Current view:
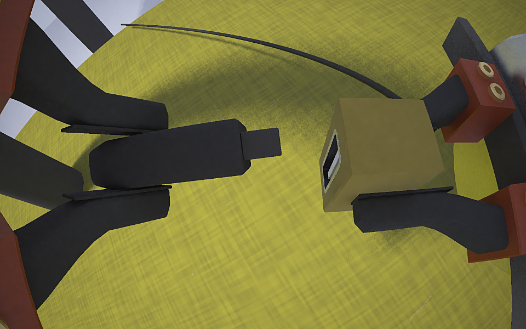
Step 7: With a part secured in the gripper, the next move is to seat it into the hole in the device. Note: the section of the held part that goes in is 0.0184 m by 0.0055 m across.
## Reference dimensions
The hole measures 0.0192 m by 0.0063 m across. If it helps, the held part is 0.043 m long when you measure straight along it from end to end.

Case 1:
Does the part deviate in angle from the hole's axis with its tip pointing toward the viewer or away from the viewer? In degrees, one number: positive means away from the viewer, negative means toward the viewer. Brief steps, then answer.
If it were straight, the part would be seen about 90° from end-on
It's seen about 88° from end-on
Its rear end leans 90 - 88 = 2° toward the viewer, so its tip points away from the viewer
Final answer: 2
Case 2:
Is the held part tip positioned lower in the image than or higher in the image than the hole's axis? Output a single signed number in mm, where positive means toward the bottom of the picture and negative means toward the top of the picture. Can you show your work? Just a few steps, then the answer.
Tip at (278, 142), hole at (329, 165)
Gap along the axis ≈ 11.6 mm
Pushed straight in, it lands at (329, 140)
Its miss has a component of 24.5 px toward the top of the picture
Scale that way ≈ 4.41 px/mm
Offset = 24.5 / 4.41 = 5.6 mm
Final answer: -5.6
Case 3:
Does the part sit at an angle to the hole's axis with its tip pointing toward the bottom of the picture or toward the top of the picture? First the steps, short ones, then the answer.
Tip at (278, 142)
30 mm back along its center line: (154, 159)
If it were straight, that would be at (155, 149)
The difference has a component of 10.1 px toward the bottom of the picture
At about 4.1 px/mm, that's 10.1 / 4.1 = 2.5 mm
Its rear end leans asin(2.5 / 30) = 5° that way, so its tip points toward the top of the picture
Final answer: up
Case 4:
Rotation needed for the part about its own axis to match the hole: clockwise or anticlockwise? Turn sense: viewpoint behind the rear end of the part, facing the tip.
anticlockwise
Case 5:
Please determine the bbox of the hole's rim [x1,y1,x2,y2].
[322, 132, 339, 190]
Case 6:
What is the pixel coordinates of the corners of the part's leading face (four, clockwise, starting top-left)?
(278, 127), (282, 155), (278, 153), (275, 132)
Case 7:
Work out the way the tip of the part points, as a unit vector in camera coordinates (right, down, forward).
[0.99, -0.12, -0.03]
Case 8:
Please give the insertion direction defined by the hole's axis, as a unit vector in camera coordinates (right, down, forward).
[1.00, -0.04, -0.06]
